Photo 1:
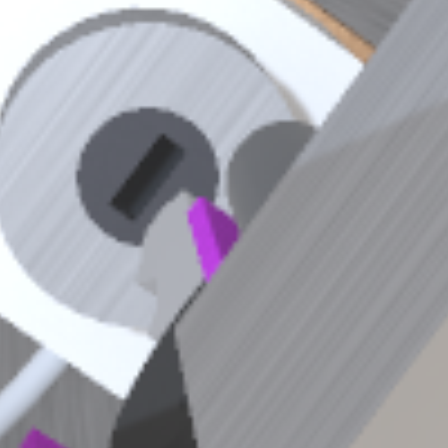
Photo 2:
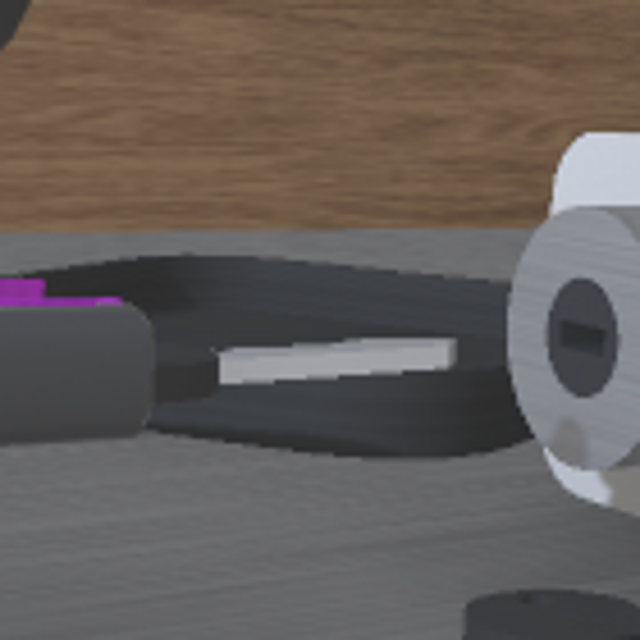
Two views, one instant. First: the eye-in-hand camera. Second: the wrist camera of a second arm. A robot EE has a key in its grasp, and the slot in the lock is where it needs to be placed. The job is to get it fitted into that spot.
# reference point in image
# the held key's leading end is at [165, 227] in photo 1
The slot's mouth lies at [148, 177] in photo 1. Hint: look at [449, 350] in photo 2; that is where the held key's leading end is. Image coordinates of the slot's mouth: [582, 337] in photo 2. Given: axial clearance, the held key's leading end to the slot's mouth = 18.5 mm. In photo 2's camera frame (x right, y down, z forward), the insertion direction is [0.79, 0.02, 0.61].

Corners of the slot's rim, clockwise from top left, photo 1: [161, 133], [187, 151], [134, 222], [108, 203]
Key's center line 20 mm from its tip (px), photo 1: [184, 289]
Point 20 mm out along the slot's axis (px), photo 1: [159, 226]
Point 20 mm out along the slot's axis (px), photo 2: [439, 344]
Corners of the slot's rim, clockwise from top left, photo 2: [560, 319], [605, 329], [603, 357], [559, 345]
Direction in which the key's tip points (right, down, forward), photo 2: [0.79, 0.01, 0.61]
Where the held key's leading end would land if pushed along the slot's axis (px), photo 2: [581, 344]
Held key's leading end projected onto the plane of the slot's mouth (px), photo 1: [154, 182]

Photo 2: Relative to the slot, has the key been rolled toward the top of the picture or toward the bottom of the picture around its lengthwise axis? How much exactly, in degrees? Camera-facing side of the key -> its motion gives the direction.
Up, 1°

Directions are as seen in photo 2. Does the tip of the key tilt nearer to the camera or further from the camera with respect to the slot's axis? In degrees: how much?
0°

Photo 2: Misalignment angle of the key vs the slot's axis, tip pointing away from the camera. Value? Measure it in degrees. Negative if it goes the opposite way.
0

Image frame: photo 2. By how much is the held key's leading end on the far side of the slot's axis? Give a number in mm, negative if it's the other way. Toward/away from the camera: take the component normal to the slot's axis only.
0.1
